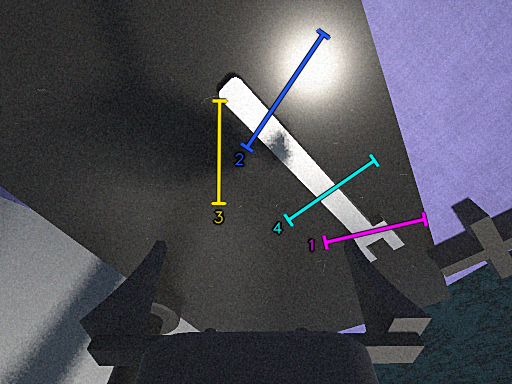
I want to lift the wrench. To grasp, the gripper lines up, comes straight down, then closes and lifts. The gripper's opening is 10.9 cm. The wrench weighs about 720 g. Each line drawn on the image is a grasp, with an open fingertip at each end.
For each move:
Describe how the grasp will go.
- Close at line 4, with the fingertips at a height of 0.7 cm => It's held firmly, and lifts cleanly.
